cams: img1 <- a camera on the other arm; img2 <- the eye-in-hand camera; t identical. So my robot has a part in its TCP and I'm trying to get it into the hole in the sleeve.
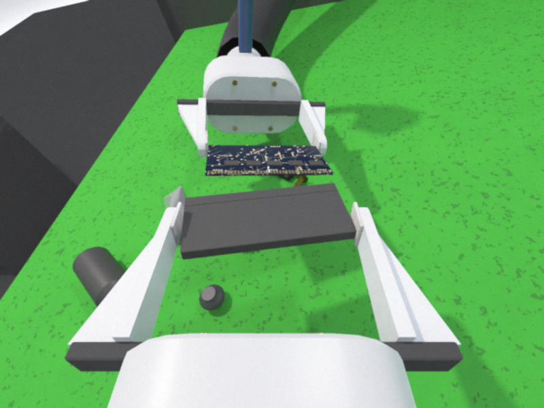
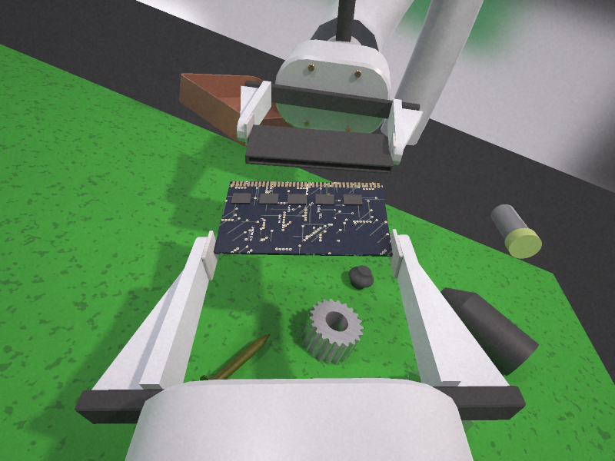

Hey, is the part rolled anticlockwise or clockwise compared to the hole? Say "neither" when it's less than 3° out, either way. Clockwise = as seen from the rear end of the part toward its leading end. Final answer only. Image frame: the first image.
anticlockwise
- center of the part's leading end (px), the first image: (271, 174)
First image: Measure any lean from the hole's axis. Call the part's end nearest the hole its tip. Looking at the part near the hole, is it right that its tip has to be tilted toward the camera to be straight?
No
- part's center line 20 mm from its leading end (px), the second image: (304, 211)
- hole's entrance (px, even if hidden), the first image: (261, 193)
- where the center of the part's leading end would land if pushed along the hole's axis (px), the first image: (275, 193)
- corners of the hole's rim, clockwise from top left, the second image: (249, 157), (389, 167), (388, 171), (250, 161)
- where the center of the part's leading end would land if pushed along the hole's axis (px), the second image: (306, 165)
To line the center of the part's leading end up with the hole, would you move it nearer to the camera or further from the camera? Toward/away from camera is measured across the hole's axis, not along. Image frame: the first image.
nearer
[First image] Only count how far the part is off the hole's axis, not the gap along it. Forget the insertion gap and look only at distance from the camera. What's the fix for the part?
Move it toward the camera.
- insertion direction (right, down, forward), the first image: [0.15, 0.68, -0.71]
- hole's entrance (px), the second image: (320, 164)
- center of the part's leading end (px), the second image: (305, 182)
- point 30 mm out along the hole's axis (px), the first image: (256, 163)
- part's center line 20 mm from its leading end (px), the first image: (267, 160)
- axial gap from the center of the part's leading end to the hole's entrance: 17.5 mm
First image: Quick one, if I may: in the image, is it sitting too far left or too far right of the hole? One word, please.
right
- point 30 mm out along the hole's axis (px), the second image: (321, 196)
